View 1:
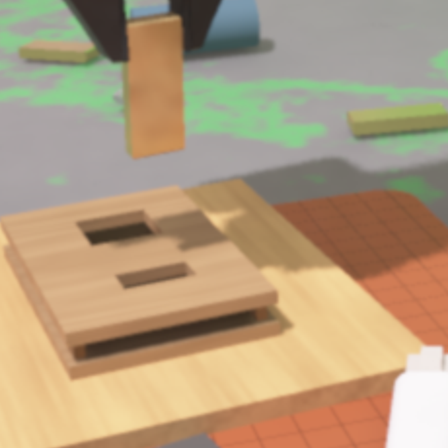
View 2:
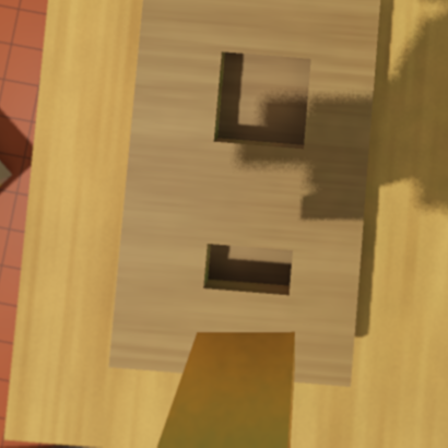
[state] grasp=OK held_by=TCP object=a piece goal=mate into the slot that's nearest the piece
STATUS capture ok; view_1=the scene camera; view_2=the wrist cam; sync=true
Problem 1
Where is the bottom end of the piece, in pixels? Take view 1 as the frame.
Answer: [155, 151]
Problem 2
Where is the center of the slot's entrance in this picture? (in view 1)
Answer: [155, 275]
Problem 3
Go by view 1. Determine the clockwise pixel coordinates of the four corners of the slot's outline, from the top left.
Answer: [114, 275], [185, 261], [196, 274], [124, 289]
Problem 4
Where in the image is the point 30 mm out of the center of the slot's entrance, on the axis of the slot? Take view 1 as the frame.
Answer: [145, 167]
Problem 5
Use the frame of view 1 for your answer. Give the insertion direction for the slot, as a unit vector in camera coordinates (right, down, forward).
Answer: [0.06, 0.95, 0.31]
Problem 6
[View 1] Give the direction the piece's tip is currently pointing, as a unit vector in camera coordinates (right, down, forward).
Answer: [0.00, 0.91, 0.42]
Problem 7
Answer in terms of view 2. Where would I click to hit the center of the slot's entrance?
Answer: [248, 269]
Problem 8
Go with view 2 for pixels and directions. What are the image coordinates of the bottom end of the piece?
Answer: [247, 344]
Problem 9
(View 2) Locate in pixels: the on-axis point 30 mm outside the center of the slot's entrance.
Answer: [216, 374]
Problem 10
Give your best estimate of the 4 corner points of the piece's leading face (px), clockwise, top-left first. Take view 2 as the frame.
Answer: [202, 332], [291, 332], [291, 356], [203, 356]
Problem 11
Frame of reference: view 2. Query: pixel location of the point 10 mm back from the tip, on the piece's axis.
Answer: [233, 411]
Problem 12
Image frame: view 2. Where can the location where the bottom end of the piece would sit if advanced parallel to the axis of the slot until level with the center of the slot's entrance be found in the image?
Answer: [270, 243]
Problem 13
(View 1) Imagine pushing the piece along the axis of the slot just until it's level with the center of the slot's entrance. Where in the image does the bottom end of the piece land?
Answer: [165, 263]
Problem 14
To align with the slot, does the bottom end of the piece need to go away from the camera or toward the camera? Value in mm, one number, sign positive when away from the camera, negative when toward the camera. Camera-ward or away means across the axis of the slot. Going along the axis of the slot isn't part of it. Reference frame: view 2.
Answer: 7.0
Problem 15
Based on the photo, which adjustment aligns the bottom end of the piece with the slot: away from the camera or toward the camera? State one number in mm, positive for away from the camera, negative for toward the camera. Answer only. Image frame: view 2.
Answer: 7.0
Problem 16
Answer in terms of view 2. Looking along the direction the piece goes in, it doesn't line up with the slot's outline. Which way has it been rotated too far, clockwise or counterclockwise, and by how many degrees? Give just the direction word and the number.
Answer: counterclockwise 4.6
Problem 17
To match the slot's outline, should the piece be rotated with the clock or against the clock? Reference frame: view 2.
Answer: with
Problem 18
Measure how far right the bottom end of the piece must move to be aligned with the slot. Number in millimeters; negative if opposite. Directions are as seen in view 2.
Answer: -3.4
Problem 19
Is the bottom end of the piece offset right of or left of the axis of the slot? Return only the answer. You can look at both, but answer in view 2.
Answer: Right
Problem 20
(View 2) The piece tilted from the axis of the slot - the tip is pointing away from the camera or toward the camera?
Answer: Toward
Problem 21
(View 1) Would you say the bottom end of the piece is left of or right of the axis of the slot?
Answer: Right
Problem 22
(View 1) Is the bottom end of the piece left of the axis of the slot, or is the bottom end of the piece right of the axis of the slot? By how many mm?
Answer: Right, 2.9 mm
